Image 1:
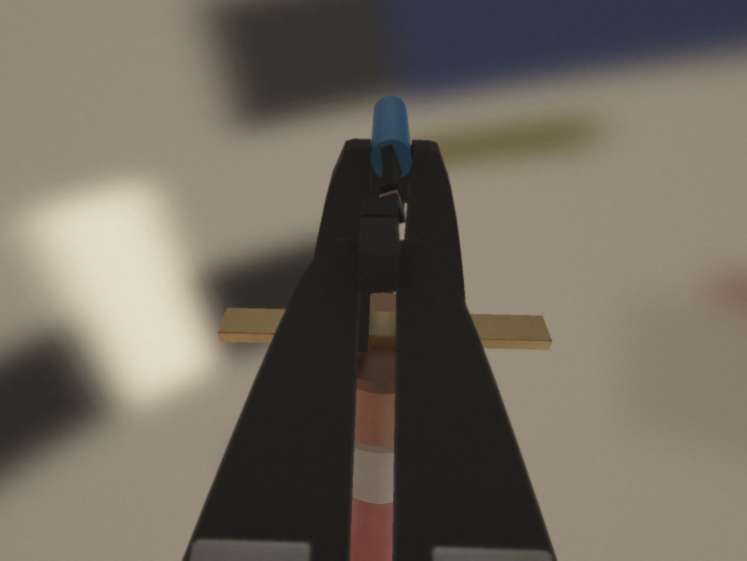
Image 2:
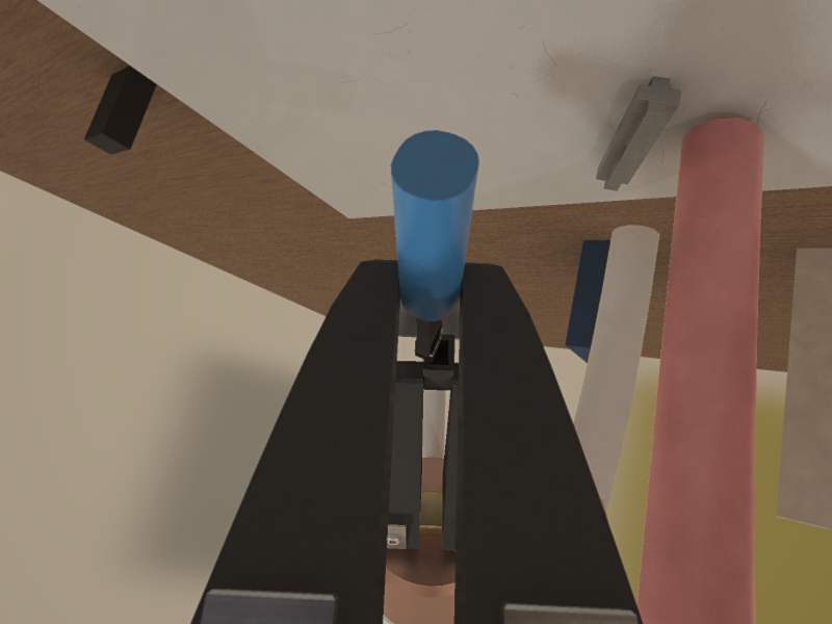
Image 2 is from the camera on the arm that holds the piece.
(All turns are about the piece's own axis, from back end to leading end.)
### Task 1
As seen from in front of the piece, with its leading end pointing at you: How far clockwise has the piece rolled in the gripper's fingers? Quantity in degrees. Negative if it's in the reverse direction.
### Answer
-21
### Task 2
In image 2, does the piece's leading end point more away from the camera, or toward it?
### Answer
Away
